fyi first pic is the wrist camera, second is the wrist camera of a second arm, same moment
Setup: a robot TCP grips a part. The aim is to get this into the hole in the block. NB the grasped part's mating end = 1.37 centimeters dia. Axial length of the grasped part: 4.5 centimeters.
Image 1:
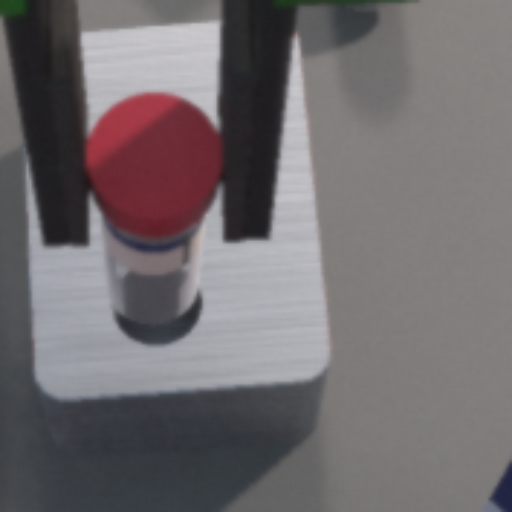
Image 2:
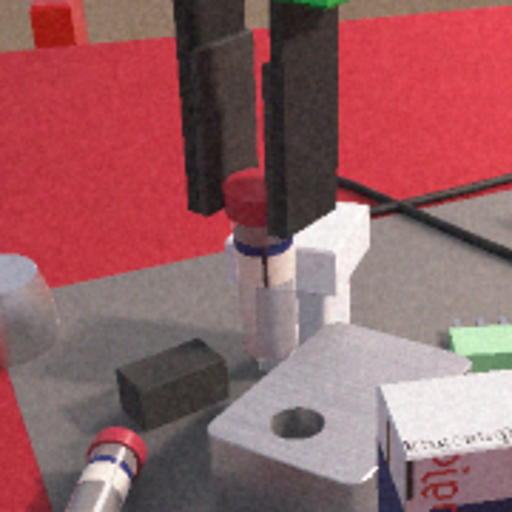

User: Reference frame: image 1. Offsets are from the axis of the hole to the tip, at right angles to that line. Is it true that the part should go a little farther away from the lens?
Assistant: Yes
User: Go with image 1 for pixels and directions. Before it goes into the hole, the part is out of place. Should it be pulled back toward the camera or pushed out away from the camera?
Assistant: Pushed out
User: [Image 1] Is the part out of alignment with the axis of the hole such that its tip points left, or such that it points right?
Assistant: Left
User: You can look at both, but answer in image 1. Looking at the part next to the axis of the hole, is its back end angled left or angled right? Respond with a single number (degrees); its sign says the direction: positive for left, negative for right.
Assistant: -2
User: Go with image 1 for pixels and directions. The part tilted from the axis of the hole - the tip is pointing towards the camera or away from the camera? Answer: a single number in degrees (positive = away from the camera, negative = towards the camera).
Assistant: 4
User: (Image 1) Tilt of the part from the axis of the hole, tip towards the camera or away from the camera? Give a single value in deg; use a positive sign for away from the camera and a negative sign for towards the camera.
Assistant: 4
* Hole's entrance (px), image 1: x=156, y=303
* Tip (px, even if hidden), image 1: x=151, y=282
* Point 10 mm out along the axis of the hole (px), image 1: x=154, y=279
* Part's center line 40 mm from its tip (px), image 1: x=154, y=170
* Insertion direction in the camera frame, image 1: [0.05, 0.29, 0.96]
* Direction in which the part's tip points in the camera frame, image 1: [0.00, 0.23, 0.97]
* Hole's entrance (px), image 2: x=297, y=423
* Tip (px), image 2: x=271, y=346
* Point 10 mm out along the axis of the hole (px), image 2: x=295, y=392
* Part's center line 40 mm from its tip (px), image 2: x=260, y=202
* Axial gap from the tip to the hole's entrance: 28.7 mm
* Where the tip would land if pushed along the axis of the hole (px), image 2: x=278, y=440
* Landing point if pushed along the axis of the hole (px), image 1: x=159, y=353
